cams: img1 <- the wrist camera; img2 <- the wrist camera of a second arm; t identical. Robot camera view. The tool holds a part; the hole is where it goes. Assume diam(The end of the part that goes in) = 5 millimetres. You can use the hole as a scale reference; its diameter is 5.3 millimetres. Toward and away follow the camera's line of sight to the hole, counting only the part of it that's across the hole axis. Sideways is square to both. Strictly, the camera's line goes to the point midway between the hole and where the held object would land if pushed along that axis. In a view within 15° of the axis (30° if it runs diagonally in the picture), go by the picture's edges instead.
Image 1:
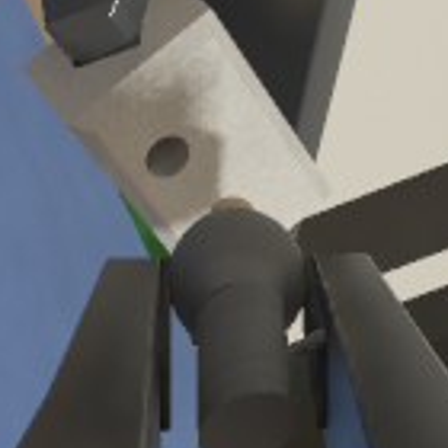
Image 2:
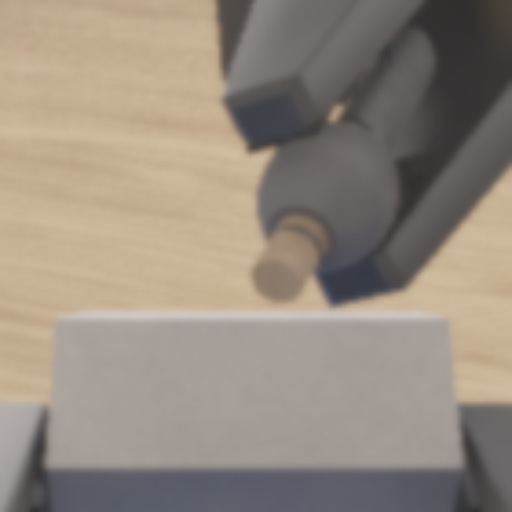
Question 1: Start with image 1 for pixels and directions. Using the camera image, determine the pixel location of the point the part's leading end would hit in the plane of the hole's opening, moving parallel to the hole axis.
(187, 167)
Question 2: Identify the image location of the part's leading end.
(232, 217)
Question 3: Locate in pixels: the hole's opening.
(167, 157)
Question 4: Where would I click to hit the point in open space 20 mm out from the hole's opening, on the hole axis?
(250, 250)
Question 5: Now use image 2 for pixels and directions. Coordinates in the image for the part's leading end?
(275, 282)
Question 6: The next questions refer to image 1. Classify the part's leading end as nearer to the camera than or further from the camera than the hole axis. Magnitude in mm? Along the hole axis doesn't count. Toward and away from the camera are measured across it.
Further, 2.9 mm
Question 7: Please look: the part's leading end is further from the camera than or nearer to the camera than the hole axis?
Further
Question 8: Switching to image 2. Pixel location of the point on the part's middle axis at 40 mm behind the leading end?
(399, 75)
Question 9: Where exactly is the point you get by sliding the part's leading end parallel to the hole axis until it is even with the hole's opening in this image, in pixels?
(278, 384)
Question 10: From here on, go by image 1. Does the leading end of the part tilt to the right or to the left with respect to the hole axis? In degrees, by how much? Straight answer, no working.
Right, 14 degrees
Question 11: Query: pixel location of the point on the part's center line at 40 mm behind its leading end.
(246, 411)
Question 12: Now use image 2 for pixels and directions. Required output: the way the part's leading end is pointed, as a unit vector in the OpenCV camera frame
[-0.36, 0.60, -0.72]
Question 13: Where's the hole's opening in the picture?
(310, 391)
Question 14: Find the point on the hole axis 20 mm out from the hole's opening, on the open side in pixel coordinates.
(304, 213)
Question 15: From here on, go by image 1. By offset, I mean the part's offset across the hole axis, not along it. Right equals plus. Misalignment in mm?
0.8 mm
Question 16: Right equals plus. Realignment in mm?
-0.8 mm
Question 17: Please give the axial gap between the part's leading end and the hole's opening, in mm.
11.2 mm
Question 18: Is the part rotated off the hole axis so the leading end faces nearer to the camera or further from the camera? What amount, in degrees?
Further, 23 degrees
